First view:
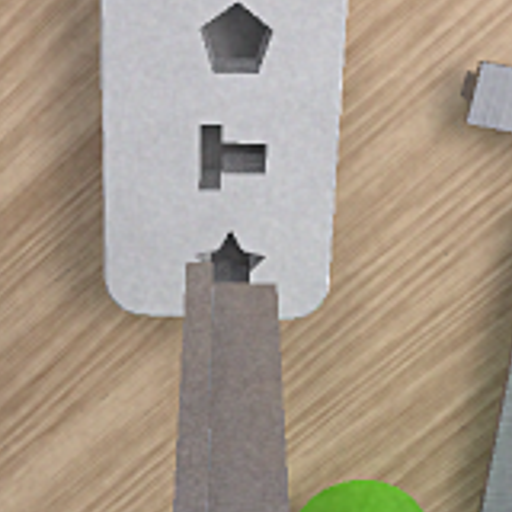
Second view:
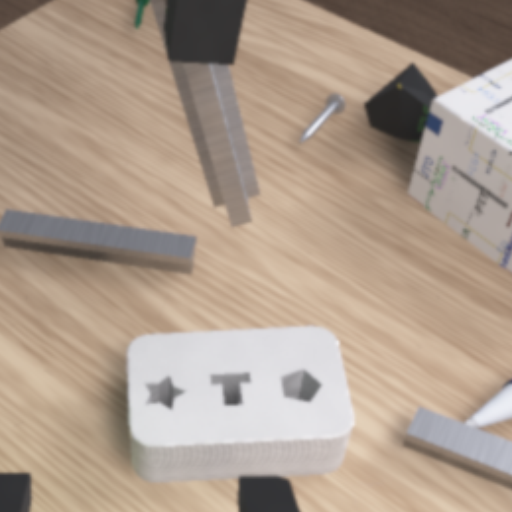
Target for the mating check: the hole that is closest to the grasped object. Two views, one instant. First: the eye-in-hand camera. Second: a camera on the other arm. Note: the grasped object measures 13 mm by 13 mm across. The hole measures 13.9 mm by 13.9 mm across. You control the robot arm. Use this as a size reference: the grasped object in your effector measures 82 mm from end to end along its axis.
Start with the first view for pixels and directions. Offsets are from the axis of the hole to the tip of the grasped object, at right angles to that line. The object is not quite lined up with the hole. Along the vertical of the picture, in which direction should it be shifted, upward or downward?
Upward
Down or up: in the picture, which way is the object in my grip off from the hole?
down
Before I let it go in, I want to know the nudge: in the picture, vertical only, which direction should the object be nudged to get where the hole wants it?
Up
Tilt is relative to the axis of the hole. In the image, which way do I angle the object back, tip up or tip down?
Tip down
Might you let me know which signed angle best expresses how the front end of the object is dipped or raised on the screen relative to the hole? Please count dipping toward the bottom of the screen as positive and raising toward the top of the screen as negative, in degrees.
-15.1°
